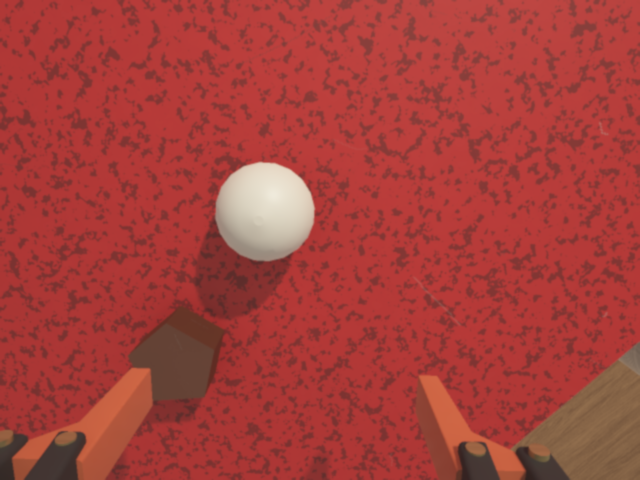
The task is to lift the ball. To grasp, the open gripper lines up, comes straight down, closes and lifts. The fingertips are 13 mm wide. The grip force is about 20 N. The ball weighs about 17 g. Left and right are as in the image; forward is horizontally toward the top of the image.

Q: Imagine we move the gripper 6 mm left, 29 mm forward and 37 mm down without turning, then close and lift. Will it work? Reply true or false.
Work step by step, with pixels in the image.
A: Open fingertips: [166, 268] and [385, 273]
Their height above the table: 21 mm
Way in: clear.
The fingers overlap it by 7 mm from their tips.
They only catch its edge, so the first finger pushes it aside.
Answer: false
